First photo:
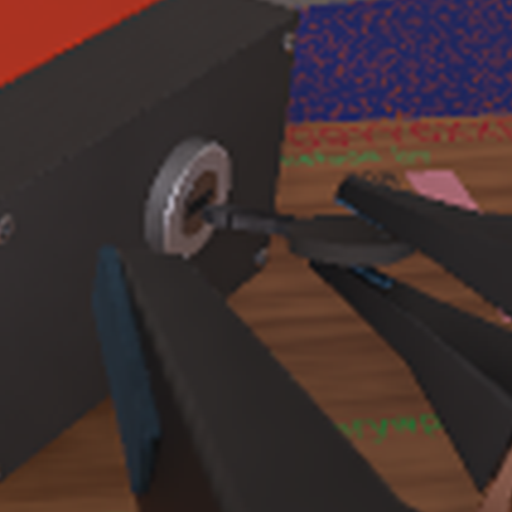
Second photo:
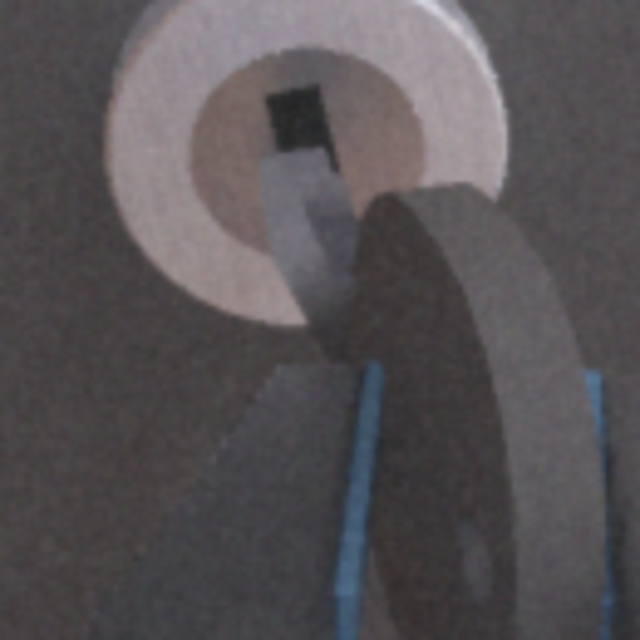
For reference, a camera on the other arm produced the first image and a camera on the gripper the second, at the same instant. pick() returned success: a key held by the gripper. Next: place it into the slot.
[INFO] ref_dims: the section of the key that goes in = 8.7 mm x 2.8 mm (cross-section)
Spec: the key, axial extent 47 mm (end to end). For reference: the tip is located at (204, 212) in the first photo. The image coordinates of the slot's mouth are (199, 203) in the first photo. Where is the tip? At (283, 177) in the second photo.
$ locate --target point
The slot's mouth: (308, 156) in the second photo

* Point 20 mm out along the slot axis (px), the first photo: (281, 237)
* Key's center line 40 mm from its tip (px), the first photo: (376, 243)
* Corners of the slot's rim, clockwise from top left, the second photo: (263, 95), (318, 83), (352, 216), (299, 227)
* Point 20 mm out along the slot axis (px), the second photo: (321, 319)
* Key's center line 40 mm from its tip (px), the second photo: (502, 528)
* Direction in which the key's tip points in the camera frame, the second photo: [-0.33, -0.41, 0.85]
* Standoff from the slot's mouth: 0.14 cm
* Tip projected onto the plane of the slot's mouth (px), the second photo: (282, 167)
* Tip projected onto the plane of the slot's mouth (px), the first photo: (199, 210)
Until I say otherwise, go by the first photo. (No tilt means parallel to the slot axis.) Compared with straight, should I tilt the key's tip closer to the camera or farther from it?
Closer to the camera.
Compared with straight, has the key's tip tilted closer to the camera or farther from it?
Farther from the camera.
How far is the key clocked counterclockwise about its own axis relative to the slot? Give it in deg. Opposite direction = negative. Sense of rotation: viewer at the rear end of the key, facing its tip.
-12.5
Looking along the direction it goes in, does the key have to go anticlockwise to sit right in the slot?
Yes
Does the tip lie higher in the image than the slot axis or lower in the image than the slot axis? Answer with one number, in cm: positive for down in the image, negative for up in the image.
0.13
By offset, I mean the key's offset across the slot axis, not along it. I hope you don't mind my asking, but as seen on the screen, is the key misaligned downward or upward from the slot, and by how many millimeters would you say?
Downward, 1.3 mm
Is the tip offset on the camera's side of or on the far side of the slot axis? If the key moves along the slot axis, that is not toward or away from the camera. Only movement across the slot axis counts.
Far side
